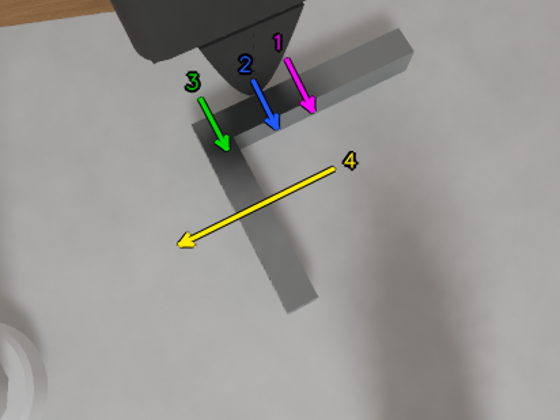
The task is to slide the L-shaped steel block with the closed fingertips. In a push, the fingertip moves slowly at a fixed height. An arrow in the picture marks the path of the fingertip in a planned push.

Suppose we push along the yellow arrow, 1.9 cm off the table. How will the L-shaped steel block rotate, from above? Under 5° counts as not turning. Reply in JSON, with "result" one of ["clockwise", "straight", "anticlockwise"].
{"result": "clockwise"}
